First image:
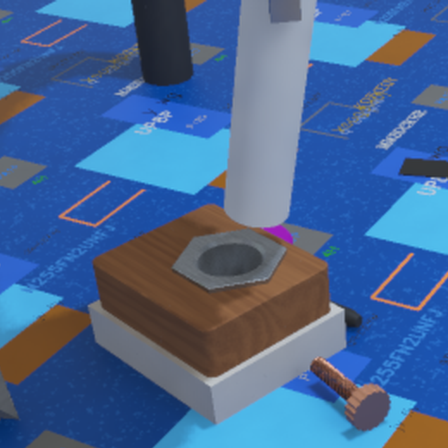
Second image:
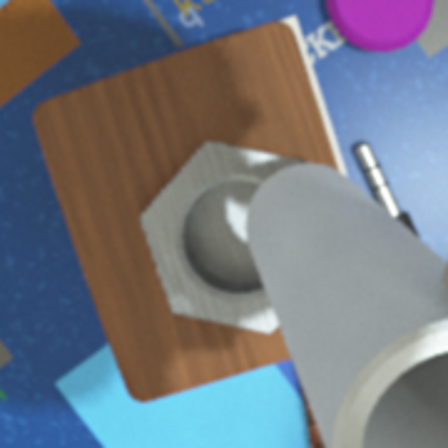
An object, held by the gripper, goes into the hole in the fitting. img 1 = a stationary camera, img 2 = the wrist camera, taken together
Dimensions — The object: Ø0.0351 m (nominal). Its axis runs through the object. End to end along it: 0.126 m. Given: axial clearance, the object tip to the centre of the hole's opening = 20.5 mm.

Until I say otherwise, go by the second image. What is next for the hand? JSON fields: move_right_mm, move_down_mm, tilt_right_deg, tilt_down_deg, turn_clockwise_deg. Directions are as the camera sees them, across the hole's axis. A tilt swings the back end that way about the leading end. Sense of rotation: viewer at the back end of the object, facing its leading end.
{"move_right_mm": -20.3, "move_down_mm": 6.2, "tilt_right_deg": -8, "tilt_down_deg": -8, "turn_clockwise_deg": 0}
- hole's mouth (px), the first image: [229, 257]
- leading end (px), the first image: [256, 209]
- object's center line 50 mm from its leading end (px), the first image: [265, 126]
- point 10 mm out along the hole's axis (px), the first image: [227, 240]
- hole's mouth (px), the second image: [238, 238]
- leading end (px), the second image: [307, 224]
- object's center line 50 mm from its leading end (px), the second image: [344, 277]
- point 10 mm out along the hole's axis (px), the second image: [237, 242]
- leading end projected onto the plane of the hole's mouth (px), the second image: [305, 218]
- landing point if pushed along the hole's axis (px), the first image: [259, 242]
